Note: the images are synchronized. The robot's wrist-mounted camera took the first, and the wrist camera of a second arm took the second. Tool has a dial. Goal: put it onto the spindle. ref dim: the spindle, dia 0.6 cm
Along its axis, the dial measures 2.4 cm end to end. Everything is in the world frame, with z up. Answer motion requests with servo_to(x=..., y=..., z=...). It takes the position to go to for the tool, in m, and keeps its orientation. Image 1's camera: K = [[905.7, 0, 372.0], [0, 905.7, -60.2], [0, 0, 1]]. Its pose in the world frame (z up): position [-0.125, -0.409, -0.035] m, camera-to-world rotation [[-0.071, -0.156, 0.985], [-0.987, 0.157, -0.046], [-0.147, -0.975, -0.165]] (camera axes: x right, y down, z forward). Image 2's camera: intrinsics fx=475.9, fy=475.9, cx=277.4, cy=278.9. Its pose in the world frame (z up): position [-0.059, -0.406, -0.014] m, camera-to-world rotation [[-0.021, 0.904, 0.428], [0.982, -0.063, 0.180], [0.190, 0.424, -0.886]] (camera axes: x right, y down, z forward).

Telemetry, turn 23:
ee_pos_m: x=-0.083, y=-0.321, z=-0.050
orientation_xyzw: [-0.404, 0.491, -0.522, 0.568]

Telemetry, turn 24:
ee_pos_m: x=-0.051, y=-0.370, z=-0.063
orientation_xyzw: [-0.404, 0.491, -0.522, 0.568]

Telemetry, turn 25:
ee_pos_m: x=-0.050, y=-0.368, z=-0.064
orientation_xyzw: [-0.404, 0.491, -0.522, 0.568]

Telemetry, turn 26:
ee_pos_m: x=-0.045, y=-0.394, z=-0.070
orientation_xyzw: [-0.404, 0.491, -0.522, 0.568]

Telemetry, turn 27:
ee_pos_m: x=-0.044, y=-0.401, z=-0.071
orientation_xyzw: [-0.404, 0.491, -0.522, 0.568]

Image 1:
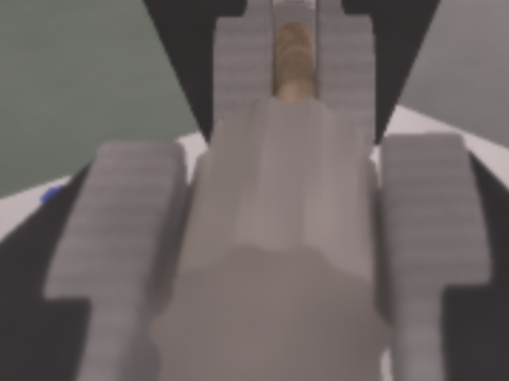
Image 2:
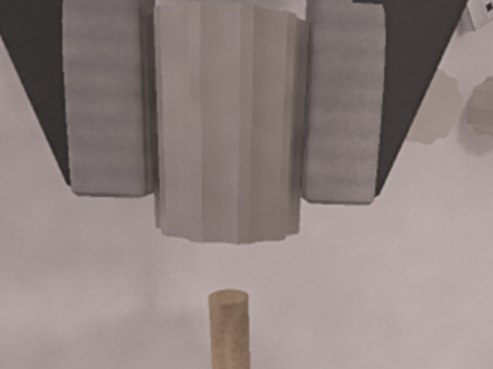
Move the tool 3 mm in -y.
servo_to(x=-0.044, y=-0.404, z=-0.071)

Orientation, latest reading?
[-0.404, 0.491, -0.522, 0.568]

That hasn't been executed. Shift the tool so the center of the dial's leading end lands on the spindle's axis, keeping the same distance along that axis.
servo_to(x=-0.043, y=-0.401, z=-0.078)
